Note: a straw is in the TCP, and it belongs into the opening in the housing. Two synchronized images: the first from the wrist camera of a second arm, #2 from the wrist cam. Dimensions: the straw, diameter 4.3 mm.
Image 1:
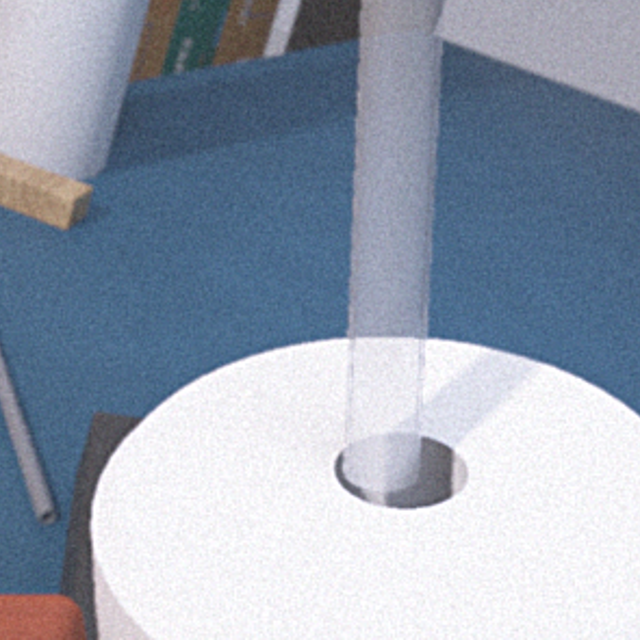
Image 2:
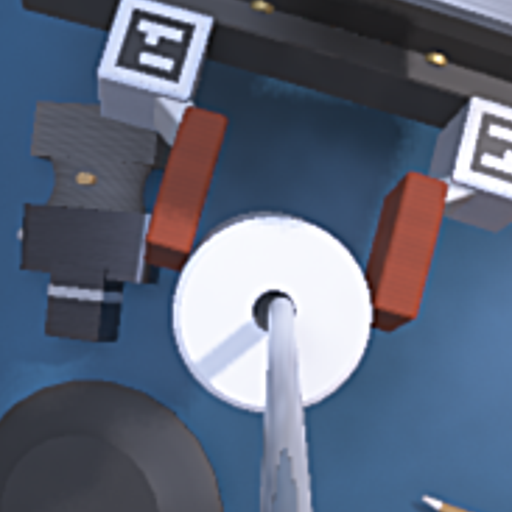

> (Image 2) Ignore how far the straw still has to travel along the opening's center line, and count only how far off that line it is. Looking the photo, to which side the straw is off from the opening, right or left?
Right
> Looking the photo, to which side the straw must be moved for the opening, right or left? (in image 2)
Left
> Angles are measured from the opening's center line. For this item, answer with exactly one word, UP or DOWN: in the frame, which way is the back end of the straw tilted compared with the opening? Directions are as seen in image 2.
DOWN
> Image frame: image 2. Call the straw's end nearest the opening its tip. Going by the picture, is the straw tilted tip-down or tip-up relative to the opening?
tip-up
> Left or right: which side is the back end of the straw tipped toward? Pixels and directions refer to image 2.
Left
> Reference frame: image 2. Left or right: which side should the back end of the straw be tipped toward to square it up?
Right
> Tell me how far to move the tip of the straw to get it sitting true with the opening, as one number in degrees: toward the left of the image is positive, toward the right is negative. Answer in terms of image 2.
2.8°
